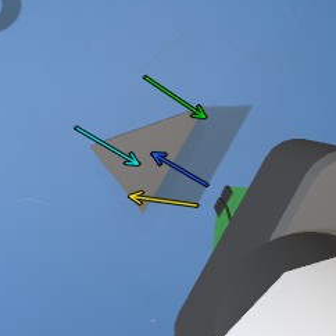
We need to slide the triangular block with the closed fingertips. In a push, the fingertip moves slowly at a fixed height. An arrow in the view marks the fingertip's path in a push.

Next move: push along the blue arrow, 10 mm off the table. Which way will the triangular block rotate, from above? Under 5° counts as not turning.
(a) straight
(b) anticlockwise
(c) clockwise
a
